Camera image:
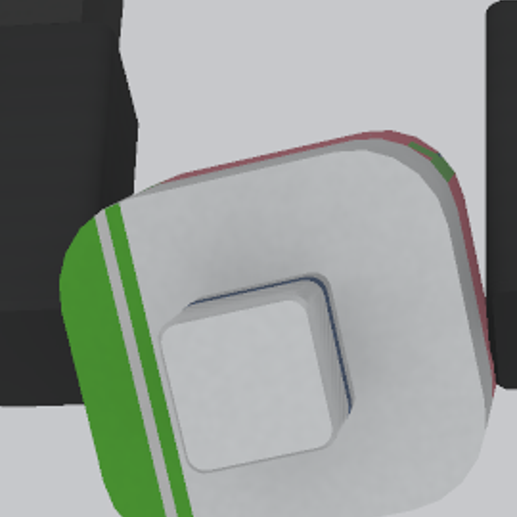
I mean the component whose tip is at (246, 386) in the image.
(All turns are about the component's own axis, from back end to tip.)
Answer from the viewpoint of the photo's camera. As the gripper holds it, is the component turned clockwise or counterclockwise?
counterclockwise
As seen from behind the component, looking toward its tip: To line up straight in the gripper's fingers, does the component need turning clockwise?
no
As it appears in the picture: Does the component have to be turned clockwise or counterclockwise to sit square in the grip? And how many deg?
clockwise, 9.9 deg
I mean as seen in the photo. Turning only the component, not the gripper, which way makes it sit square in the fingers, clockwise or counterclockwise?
clockwise
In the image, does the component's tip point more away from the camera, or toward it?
toward
